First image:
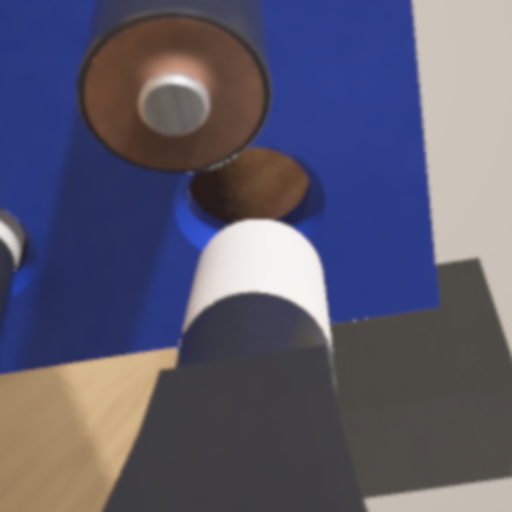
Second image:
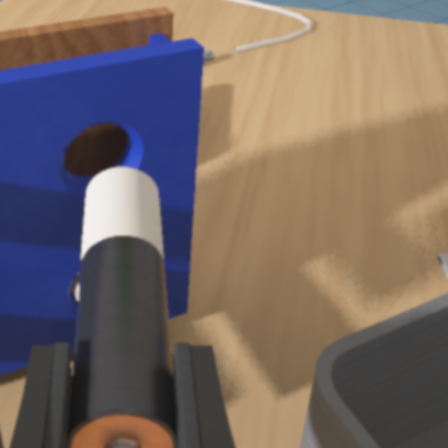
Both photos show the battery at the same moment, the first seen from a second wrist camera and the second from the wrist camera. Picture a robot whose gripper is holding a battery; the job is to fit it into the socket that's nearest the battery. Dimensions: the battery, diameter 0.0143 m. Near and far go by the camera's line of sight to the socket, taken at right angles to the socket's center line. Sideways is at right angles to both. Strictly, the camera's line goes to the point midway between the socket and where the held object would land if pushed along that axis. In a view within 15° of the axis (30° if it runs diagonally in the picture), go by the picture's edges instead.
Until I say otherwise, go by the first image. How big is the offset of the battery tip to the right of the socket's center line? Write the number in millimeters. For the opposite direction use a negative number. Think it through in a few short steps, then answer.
Tip at (259, 278), socket at (249, 205)
Gap along the axis ≈ 13.7 mm
Pushed straight in, it lands at (254, 201)
Its miss has a component of 4.6 px to the right
Scale that way ≈ 7.83 px/mm
Offset = 4.6 / 7.83 = 0.6 mm
So: 0.6
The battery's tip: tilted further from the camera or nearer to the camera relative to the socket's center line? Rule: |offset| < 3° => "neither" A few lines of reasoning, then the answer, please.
Tip at (259, 278)
10 mm back along its center line: (257, 318)
If it were straight, that would be at (263, 348)
The difference has a component of 24.6 px nearer to the camera
At about 6.76 px/mm, that's 24.6 / 6.76 = 3.6 mm
Its back end leans asin(3.6 / 10) = 21° that way, so its tip points further from the camera
So: Further
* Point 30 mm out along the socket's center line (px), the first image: (261, 404)
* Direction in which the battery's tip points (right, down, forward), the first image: [0.03, -0.17, 0.99]
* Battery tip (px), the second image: (122, 195)
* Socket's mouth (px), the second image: (102, 159)
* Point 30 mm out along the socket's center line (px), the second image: (159, 252)
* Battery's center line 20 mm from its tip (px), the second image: (122, 271)
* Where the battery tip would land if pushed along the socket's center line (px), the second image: (99, 157)
